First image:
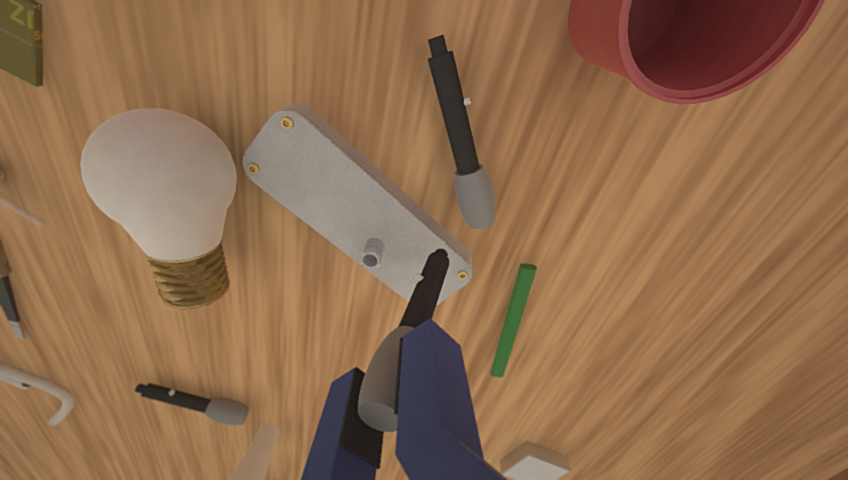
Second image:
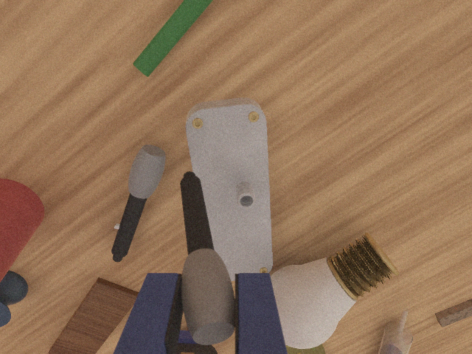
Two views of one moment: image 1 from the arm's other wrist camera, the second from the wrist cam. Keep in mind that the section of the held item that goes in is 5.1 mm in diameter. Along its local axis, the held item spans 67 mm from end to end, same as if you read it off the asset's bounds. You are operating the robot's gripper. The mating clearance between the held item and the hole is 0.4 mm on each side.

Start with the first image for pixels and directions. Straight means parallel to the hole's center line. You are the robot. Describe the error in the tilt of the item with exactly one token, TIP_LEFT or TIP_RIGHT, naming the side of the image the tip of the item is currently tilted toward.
TIP_RIGHT
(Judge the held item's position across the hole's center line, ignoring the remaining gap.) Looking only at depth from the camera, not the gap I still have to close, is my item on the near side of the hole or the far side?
It's on the near side.
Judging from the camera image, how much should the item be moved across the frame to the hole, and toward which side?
26 mm toward the left
